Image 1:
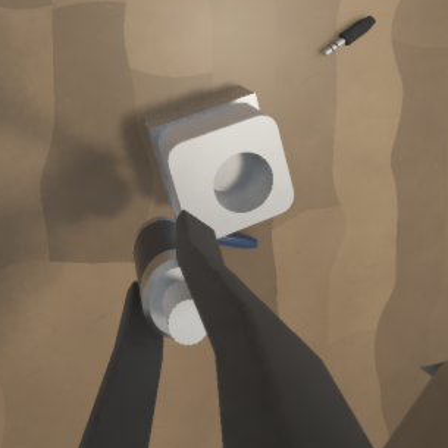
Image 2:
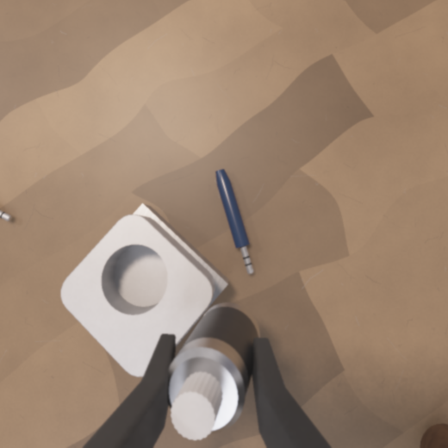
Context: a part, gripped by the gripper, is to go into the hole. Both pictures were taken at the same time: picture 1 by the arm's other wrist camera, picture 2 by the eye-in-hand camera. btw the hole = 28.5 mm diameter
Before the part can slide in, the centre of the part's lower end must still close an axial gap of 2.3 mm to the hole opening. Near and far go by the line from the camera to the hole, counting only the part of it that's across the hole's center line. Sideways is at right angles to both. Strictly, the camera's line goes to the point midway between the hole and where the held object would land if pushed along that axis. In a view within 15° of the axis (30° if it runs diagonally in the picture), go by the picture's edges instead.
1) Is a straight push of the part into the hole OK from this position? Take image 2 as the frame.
Not yet. Swing the part's tail end 9° to the right and 8° toward the top of the picture, pivoting on its leading end. Shift the part 40 mm to the left and 20 mm toward the top of the picture. Then guide it straight in.

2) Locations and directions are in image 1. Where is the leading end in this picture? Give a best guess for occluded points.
(160, 244)

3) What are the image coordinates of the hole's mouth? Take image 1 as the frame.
(243, 182)

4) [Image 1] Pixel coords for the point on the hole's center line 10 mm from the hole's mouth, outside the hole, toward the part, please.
(252, 192)

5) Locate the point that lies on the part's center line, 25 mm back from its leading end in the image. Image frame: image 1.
(169, 269)

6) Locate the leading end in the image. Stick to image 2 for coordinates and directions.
(230, 332)

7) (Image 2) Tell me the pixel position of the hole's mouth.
(134, 279)

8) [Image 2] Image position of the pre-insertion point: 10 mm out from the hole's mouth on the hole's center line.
(128, 281)

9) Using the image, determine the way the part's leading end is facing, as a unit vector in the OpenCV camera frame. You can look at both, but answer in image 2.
[0.21, 0.09, 0.97]

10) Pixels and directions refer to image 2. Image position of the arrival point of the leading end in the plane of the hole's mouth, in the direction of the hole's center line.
(230, 331)

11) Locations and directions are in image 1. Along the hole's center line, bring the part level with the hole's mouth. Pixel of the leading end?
(159, 241)
